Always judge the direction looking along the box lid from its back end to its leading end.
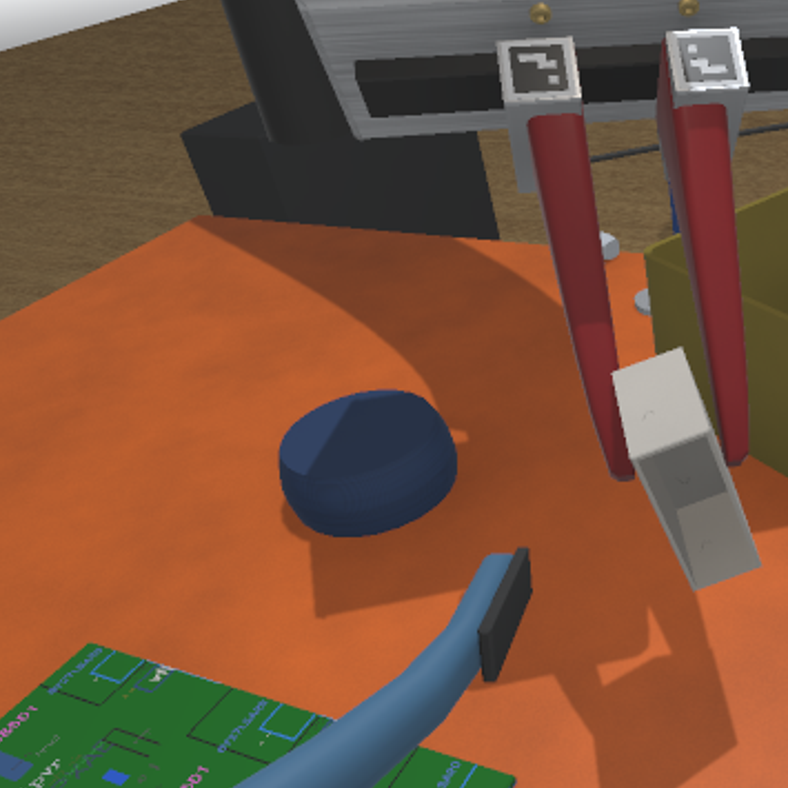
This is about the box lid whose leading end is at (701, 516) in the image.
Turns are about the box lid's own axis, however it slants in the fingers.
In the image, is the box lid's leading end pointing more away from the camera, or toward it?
toward
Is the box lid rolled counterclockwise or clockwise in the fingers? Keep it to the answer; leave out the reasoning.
clockwise
